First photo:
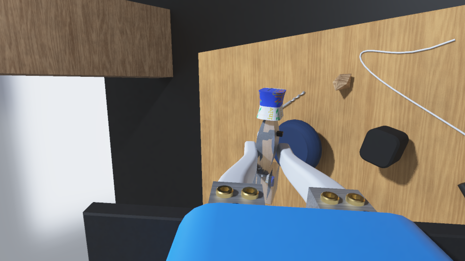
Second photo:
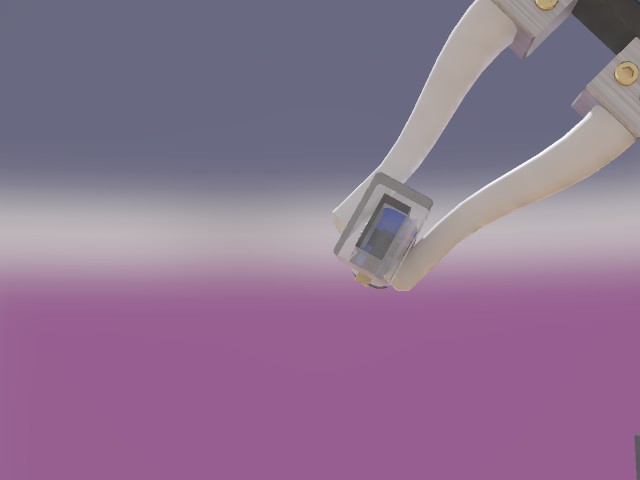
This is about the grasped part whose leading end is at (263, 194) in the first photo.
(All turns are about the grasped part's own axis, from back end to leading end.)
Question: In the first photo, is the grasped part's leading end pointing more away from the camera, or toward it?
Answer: Away
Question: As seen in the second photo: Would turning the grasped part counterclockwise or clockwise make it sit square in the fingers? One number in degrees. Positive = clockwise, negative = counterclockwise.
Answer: +16
